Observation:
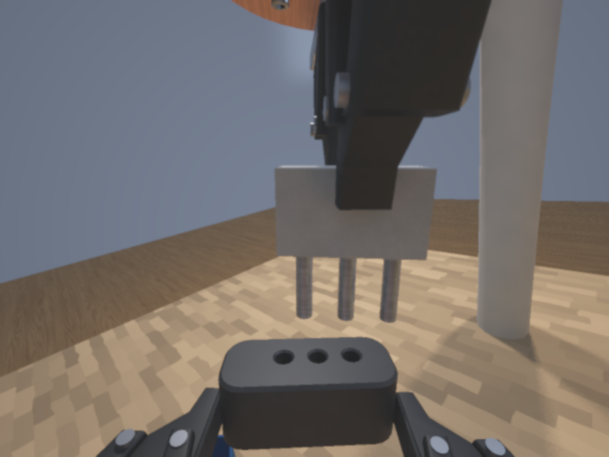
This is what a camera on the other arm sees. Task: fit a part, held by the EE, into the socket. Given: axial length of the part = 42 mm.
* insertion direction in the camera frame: [0.00, 0.97, 0.24]
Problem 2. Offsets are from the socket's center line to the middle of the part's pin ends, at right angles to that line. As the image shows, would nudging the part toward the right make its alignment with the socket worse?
Yes
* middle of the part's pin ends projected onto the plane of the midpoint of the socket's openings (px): [342, 383]
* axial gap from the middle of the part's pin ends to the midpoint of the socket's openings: 23.2 mm
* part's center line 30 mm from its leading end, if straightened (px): [349, 214]
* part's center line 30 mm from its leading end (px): [349, 214]
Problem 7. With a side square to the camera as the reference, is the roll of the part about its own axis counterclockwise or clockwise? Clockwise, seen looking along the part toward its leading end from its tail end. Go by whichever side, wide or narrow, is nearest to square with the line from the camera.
counterclockwise
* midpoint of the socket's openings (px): [317, 355]
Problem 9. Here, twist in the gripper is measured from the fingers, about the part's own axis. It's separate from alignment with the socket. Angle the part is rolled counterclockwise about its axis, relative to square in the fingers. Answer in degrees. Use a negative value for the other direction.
-7
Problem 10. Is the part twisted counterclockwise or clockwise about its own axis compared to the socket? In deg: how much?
clockwise, 7°
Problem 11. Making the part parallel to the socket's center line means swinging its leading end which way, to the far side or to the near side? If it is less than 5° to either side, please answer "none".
none
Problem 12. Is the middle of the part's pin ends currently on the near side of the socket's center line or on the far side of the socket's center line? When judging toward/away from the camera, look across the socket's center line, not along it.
near side
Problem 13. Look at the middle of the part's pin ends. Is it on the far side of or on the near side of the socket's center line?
near side
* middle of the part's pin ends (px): [345, 316]
